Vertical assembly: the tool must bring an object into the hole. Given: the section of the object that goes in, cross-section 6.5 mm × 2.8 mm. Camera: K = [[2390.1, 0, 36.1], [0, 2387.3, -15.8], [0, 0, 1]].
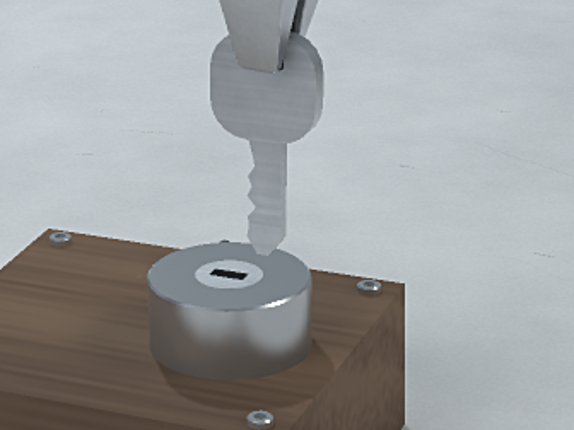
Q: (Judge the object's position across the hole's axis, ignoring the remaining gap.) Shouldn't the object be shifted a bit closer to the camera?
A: No
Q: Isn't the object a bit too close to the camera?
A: Yes
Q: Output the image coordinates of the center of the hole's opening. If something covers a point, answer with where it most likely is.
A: (228, 274)
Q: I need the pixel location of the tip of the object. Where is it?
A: (265, 252)
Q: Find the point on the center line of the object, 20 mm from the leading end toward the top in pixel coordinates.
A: (266, 141)
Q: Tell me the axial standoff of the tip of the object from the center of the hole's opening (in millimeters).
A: 15.3
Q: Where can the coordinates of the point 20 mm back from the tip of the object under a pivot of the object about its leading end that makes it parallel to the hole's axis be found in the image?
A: (263, 143)
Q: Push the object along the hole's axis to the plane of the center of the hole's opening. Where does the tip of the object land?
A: (266, 332)
